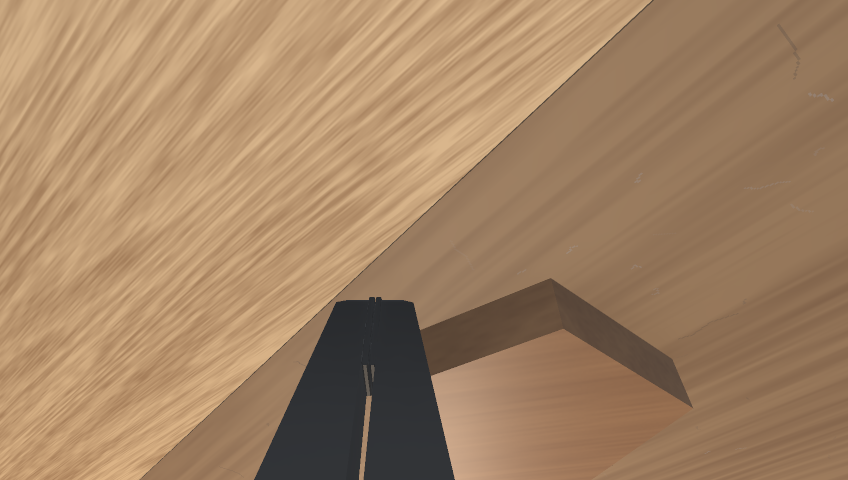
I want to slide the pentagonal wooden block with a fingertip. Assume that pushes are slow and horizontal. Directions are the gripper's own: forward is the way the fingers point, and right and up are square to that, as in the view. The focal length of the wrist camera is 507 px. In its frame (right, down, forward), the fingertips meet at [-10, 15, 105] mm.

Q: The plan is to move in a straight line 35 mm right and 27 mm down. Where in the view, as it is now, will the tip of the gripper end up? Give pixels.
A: [528, 387]

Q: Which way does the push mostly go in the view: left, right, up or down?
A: right

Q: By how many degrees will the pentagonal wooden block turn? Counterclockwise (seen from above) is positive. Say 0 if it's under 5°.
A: -20
